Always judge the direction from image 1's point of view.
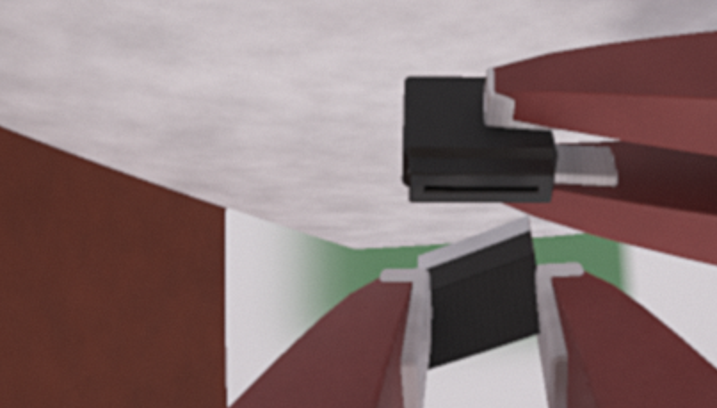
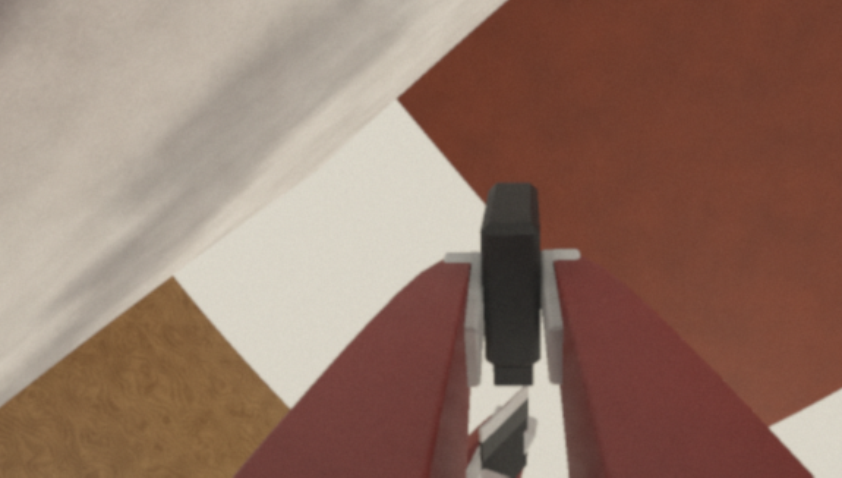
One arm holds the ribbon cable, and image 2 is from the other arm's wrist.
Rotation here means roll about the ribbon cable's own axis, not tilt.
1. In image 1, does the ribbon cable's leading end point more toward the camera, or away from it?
Away
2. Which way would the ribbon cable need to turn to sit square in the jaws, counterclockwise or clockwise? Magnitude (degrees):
23 degrees clockwise
